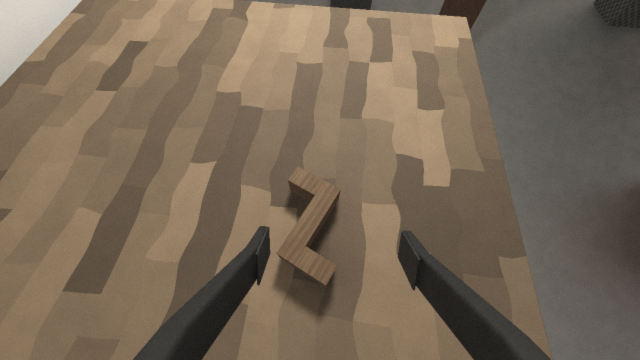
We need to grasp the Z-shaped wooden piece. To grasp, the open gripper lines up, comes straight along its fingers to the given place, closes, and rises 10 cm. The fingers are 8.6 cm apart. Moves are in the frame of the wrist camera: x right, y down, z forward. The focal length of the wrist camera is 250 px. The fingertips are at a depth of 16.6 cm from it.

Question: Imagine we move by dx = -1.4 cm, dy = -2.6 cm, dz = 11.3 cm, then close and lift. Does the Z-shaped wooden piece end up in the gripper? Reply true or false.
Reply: true
